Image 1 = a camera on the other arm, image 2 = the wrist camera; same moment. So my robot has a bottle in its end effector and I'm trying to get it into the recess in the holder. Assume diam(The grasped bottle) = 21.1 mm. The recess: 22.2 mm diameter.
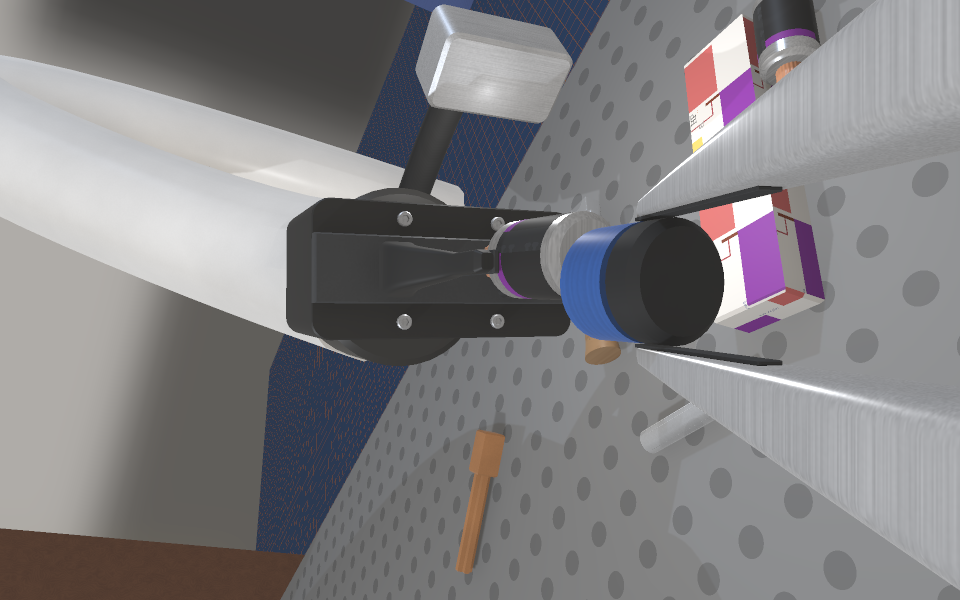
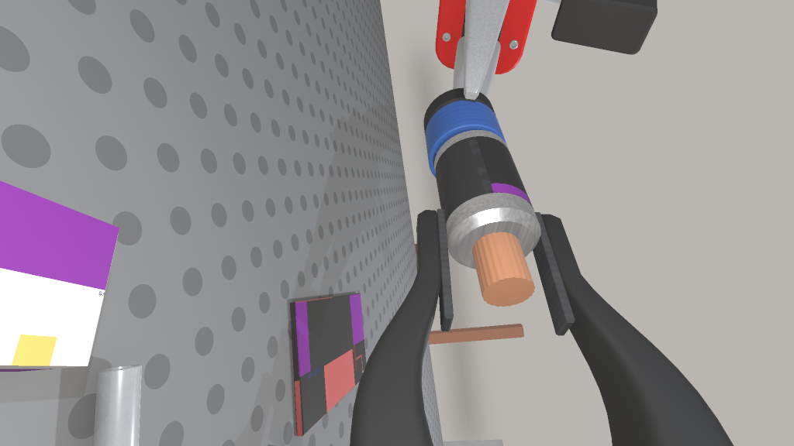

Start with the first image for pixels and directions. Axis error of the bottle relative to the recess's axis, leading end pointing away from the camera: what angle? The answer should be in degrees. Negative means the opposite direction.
0
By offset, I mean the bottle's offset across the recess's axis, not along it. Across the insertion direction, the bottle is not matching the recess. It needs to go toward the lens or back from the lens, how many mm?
Toward the lens, 2.3 mm.
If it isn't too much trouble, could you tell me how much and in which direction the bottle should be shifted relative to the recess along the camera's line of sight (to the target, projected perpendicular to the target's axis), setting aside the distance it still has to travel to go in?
2.3 mm toward the camera
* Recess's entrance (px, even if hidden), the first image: (606, 284)
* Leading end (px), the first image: (590, 255)
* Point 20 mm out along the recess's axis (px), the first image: (556, 285)
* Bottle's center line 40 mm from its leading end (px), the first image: (505, 260)
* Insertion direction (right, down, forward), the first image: [0.45, 0.00, -0.89]
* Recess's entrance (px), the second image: (467, 159)
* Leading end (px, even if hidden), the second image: (470, 158)
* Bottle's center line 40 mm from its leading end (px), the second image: (501, 269)
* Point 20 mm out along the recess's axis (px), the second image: (478, 203)
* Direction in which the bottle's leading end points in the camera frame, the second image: [-0.03, -0.72, 0.70]
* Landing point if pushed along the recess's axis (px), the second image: (465, 140)
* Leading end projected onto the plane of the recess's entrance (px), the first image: (612, 253)
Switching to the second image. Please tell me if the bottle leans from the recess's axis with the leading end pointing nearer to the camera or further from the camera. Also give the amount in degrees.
Further, 1°
